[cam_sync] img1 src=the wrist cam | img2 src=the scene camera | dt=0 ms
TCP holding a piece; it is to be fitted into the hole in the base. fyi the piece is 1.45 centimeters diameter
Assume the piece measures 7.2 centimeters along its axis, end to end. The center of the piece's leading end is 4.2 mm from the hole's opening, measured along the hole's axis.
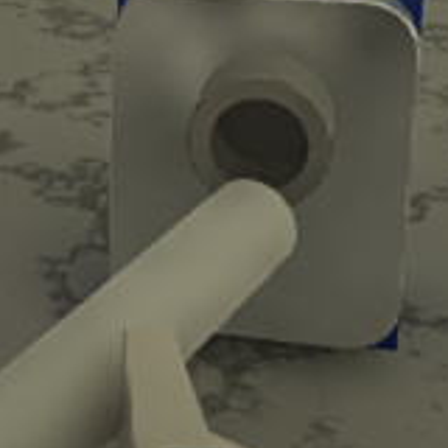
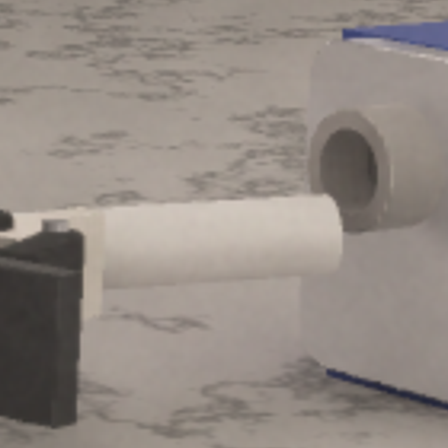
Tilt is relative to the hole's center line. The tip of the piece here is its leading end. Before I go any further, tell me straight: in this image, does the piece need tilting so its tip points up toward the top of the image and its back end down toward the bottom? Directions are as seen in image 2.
Yes
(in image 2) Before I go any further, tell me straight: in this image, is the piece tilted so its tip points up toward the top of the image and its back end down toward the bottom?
No
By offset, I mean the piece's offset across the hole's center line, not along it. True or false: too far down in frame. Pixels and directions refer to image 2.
True
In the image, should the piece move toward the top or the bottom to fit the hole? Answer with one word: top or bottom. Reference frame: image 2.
top
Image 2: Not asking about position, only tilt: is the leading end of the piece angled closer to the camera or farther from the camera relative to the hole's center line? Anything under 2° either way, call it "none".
Closer
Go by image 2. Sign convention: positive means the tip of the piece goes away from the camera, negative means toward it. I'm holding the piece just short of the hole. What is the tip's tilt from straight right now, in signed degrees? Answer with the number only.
-21
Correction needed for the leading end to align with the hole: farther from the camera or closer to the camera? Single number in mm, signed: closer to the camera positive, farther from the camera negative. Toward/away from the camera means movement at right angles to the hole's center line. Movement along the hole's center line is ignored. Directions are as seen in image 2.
2.8
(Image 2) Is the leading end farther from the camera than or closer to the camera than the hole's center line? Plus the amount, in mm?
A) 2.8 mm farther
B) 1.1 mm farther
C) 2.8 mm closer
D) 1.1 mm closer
A
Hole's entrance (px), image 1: (258, 145)
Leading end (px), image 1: (252, 222)
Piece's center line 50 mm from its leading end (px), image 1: (76, 386)
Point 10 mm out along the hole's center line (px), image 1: (253, 170)
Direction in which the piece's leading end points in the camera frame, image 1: [0.55, -0.25, 0.80]
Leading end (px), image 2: (327, 234)
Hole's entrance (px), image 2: (348, 171)
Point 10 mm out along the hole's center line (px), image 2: (306, 175)
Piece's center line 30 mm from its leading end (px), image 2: (168, 244)
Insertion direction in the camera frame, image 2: [0.75, -0.09, 0.66]
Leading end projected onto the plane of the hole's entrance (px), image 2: (345, 232)
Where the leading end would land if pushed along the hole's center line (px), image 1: (255, 211)
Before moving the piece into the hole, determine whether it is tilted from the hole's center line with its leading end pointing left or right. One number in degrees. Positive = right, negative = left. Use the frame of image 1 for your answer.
20
